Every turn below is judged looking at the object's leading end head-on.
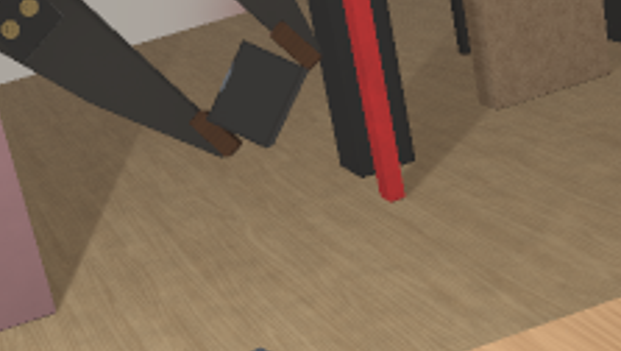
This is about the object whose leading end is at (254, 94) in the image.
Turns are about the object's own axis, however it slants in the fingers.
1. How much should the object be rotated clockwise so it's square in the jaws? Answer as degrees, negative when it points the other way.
17
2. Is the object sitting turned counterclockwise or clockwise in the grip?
Counterclockwise
